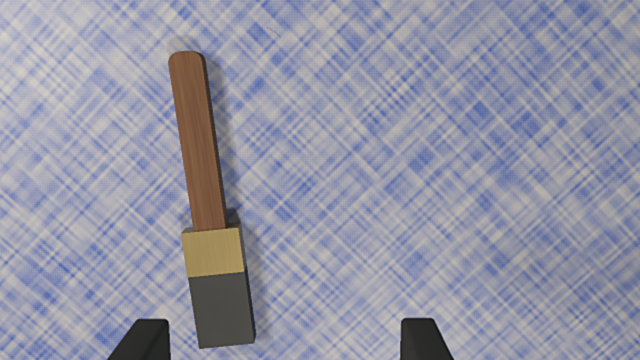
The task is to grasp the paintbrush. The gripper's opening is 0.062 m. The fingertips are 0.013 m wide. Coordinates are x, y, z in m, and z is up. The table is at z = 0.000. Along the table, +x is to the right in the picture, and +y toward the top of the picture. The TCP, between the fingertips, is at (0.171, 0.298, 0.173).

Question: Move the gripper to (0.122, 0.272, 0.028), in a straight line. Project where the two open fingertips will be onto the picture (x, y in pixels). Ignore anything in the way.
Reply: (153, 260) and (268, 260)

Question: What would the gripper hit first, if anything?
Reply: Nothing

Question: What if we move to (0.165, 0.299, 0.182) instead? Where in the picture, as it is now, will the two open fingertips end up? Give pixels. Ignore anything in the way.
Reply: (140, 357) and (384, 355)

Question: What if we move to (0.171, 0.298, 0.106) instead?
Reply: (215, 263) and (373, 263)

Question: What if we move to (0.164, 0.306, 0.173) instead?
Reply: (144, 315) and (375, 314)

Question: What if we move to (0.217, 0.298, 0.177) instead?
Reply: (343, 350) and (577, 349)
